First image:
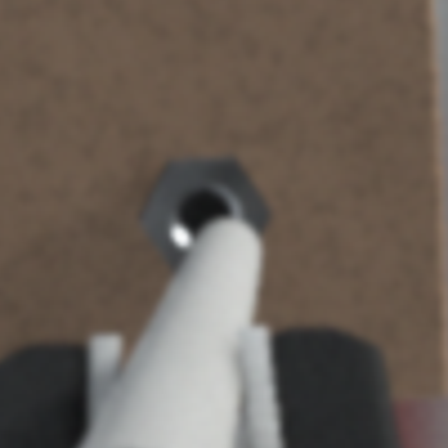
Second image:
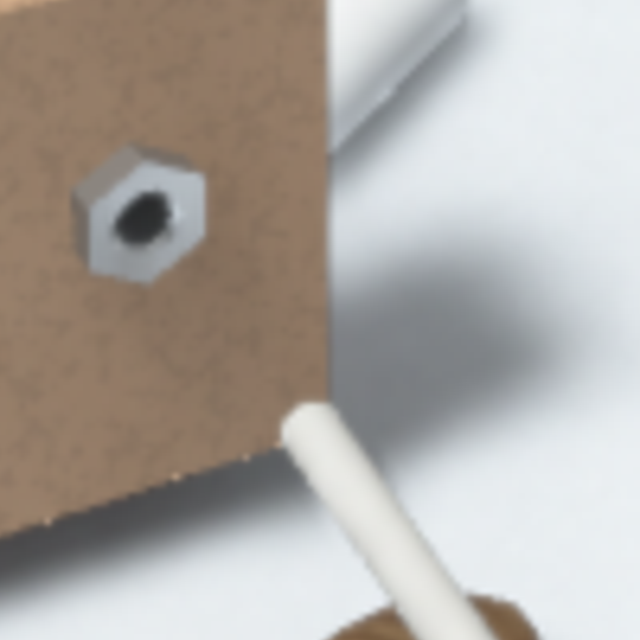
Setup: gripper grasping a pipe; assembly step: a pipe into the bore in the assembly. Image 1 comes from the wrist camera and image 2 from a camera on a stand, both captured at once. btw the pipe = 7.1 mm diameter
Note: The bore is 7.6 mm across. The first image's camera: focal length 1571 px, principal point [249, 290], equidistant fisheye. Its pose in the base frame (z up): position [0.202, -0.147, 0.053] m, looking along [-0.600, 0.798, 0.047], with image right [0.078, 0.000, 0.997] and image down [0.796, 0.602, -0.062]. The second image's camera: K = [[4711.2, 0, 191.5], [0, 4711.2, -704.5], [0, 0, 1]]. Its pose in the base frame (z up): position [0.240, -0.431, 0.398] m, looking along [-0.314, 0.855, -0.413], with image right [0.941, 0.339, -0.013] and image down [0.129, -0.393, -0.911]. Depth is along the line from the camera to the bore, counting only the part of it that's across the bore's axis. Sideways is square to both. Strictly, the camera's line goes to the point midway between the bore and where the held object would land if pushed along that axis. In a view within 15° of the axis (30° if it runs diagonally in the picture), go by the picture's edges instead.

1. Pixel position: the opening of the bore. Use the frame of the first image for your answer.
[206, 217]
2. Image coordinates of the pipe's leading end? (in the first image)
[227, 253]
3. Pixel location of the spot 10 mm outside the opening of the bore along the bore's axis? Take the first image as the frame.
[208, 226]
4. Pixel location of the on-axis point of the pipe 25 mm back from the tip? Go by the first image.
[216, 284]
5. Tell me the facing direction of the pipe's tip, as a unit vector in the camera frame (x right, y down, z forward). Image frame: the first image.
[0.02, -0.14, 0.99]
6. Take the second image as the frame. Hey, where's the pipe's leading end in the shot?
[308, 426]
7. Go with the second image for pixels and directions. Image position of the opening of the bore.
[146, 223]
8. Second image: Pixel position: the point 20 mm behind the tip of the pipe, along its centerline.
[387, 540]
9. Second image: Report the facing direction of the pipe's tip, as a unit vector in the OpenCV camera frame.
[-0.42, -0.44, 0.79]
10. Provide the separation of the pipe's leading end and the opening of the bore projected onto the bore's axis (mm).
45.1
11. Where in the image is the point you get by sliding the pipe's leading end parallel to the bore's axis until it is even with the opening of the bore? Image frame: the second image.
[138, 218]
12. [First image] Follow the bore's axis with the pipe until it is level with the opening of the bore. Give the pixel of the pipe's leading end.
[213, 209]
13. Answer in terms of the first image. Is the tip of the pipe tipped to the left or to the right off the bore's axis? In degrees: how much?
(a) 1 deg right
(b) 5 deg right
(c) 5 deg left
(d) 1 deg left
b
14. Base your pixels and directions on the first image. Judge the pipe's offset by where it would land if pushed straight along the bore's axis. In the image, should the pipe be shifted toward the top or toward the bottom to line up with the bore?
Toward the bottom
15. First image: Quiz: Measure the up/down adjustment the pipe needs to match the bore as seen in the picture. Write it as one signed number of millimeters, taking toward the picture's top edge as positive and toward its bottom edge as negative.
-1.1 mm
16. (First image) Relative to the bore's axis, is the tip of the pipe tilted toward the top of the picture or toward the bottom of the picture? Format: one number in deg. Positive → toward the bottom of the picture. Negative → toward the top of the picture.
1
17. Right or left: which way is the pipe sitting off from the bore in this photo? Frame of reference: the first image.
right
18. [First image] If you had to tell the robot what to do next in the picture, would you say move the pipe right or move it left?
I'd say move it left.
